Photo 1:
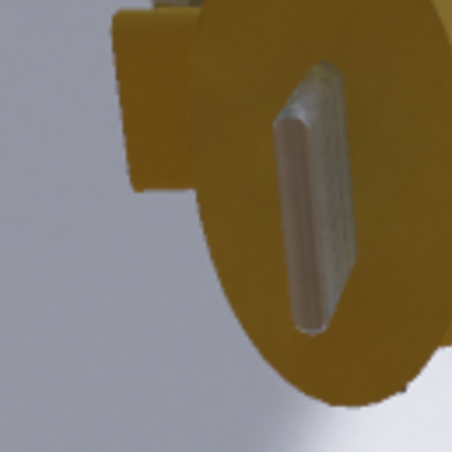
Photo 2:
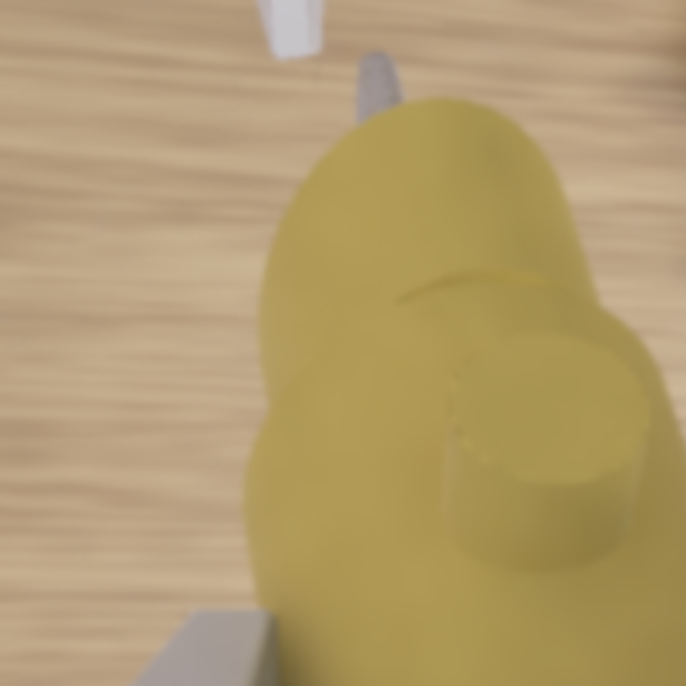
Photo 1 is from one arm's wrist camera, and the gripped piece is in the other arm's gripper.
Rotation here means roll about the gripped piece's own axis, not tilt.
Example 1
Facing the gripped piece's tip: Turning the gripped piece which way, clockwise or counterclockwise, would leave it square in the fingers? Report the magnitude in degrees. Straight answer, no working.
6° clockwise

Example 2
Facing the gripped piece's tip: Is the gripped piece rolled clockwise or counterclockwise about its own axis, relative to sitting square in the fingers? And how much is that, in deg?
6° counterclockwise

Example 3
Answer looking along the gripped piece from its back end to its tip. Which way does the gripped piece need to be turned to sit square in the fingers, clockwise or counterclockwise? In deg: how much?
6° counterclockwise

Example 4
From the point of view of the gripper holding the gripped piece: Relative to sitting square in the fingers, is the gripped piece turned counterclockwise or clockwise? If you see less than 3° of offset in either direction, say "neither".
clockwise
